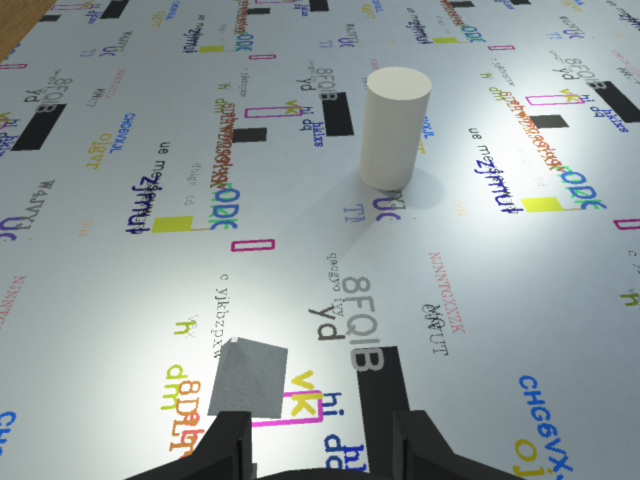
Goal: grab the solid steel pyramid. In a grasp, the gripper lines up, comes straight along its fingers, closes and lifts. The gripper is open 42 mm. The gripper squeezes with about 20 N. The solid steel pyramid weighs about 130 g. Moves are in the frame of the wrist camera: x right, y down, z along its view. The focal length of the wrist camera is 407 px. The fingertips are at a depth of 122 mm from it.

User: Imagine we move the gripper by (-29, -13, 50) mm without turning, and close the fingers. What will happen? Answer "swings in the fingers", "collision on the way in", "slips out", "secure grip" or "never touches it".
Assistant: secure grip
